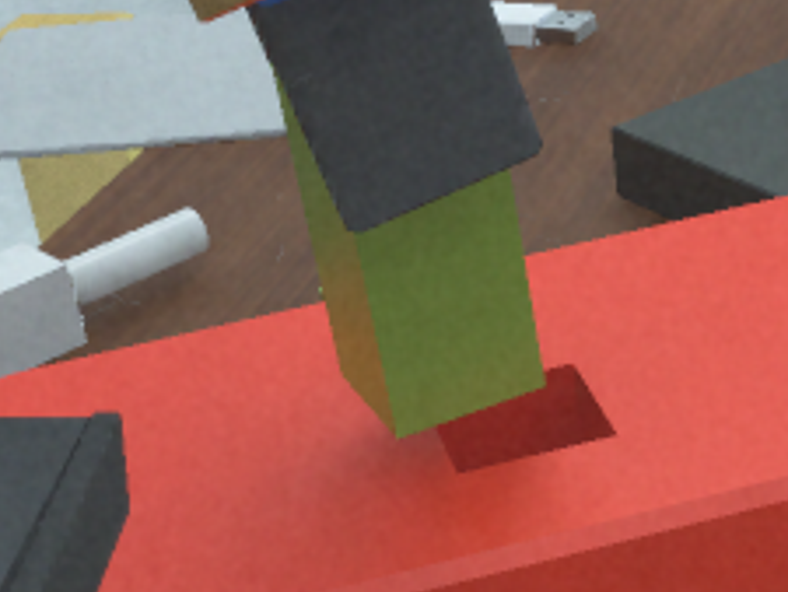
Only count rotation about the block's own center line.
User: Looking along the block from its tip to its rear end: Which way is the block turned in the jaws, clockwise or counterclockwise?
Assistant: Clockwise
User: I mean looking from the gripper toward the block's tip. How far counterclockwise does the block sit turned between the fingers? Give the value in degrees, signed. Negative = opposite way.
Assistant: 10
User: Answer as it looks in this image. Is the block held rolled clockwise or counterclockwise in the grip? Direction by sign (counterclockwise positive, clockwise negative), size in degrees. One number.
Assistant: 10
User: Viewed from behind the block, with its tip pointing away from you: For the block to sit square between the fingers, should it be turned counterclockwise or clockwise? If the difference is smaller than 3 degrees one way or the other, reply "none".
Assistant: Clockwise
